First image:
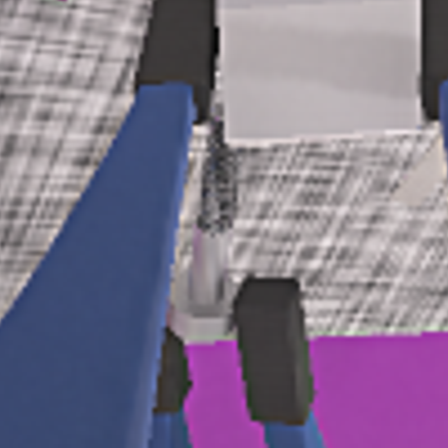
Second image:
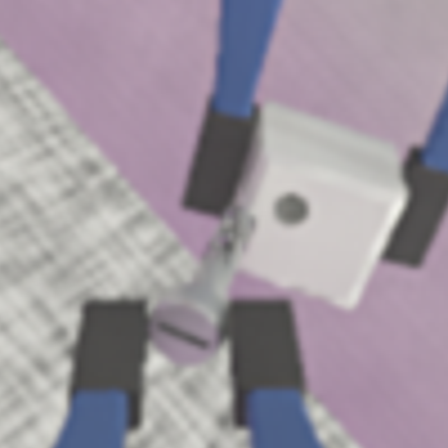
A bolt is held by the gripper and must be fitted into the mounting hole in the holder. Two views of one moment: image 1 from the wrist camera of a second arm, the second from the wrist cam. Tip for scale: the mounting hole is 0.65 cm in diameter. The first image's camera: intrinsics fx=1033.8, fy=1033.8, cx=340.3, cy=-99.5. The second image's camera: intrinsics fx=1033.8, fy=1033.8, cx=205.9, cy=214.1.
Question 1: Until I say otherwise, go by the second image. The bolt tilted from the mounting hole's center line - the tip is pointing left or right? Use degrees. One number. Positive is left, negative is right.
-10

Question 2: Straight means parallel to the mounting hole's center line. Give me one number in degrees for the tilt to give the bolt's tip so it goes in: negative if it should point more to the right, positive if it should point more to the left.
+10°

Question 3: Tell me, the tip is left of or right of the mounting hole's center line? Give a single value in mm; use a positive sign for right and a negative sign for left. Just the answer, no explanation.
-8.6

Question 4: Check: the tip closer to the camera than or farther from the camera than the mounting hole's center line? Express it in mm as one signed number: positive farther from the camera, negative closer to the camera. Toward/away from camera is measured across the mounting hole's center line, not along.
1.9
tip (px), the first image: [230, 110]
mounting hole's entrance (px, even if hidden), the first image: [284, 118]
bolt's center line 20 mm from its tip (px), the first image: [214, 224]
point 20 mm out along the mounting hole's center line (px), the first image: [288, 238]
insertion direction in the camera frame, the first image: [-0.02, -0.95, -0.30]
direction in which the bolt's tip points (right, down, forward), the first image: [0.16, -0.93, -0.33]
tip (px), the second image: [240, 219]
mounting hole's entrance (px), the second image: [290, 210]
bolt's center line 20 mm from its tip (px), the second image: [213, 274]
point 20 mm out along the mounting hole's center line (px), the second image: [291, 266]
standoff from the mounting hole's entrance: 0.6 mm
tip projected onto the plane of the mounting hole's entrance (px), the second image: [241, 218]
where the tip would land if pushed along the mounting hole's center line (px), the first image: [230, 106]
